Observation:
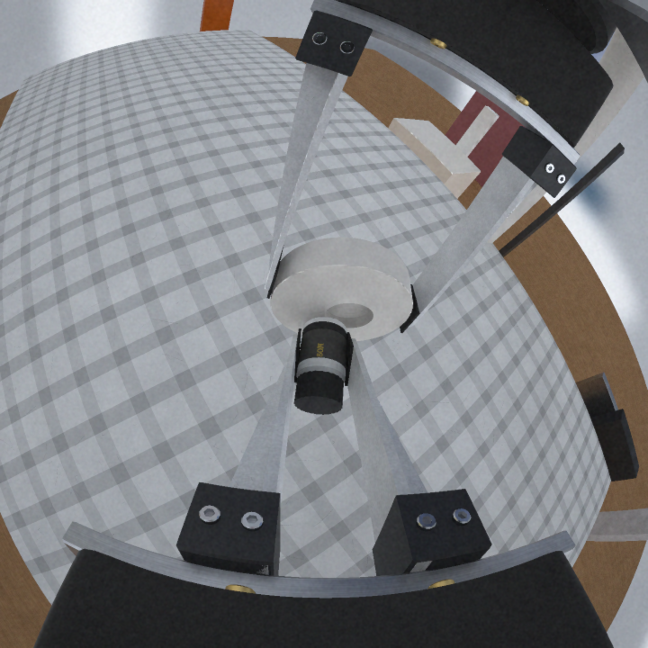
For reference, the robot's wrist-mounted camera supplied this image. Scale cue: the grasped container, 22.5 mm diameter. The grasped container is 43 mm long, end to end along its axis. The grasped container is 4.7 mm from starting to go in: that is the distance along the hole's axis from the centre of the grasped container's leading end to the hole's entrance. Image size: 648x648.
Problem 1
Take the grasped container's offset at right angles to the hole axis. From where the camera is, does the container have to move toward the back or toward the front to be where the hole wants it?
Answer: front
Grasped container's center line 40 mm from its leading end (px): (318, 399)
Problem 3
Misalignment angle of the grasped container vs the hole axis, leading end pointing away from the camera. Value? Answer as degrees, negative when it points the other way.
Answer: 9.0
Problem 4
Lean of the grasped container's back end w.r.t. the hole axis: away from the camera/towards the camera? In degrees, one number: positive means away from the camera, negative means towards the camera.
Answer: -9.0
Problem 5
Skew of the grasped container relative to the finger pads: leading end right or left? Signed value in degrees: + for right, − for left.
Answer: 2.7
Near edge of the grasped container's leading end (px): (325, 316)
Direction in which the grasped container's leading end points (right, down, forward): [0.08, -0.79, 0.61]
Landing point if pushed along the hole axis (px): (325, 319)
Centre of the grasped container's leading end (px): (325, 327)
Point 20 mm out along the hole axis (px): (348, 352)
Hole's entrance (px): (349, 316)
